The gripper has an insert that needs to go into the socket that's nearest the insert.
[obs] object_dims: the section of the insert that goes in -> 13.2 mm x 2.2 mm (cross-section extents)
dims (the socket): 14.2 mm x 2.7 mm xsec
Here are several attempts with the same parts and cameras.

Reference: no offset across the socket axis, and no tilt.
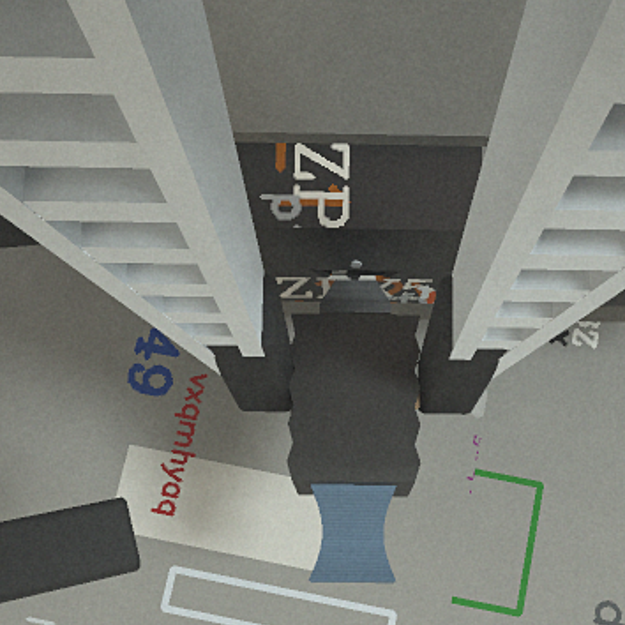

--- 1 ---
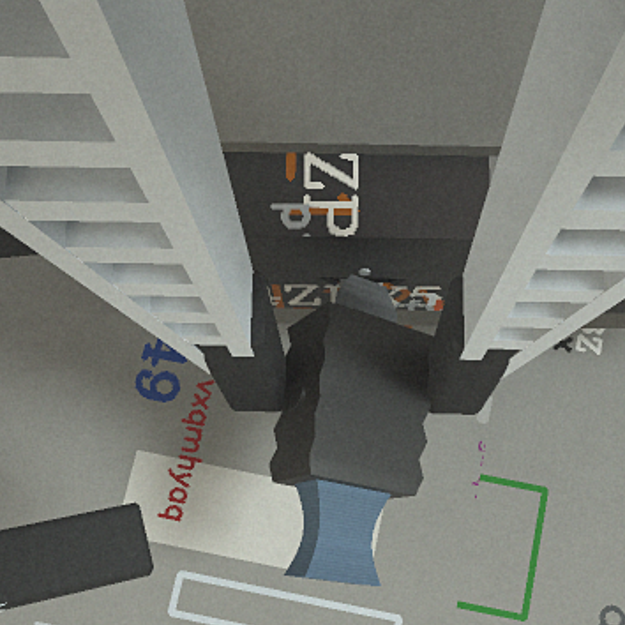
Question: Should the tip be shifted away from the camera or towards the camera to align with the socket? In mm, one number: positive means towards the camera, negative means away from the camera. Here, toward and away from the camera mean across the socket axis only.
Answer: -1.9

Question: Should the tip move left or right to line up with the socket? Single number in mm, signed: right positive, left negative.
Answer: -0.6

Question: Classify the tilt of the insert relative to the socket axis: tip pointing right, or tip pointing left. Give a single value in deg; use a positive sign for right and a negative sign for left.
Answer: 5.8

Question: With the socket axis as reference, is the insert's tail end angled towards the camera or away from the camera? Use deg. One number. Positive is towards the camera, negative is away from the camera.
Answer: -1.0

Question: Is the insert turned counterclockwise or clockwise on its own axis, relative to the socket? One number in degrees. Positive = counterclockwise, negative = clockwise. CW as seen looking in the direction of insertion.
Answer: -29.1
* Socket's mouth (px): (364, 282)

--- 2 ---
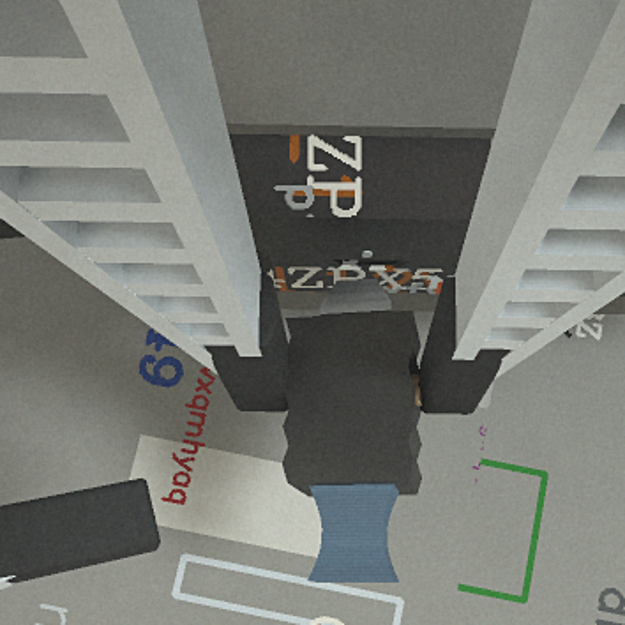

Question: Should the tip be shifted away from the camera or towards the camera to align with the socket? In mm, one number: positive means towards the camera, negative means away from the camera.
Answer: -2.6

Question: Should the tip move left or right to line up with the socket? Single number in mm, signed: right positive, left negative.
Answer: 1.8

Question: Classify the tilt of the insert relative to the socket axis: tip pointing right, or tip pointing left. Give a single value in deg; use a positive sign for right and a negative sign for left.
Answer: -0.2

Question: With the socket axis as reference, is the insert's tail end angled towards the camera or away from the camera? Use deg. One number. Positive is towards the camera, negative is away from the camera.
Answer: 0.0

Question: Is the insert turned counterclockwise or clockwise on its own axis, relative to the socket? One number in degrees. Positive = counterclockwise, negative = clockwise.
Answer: 10.2
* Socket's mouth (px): (366, 265)
